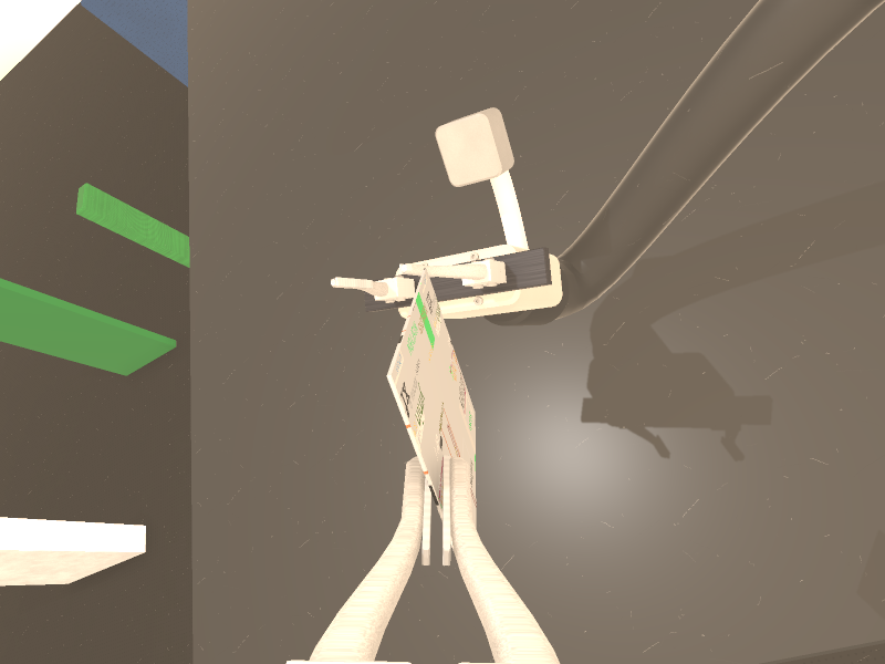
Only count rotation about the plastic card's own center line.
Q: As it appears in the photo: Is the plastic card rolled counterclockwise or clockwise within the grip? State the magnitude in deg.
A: counterclockwise, 19 degrees
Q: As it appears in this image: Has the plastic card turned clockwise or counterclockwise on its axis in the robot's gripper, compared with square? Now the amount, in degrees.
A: counterclockwise, 19 degrees
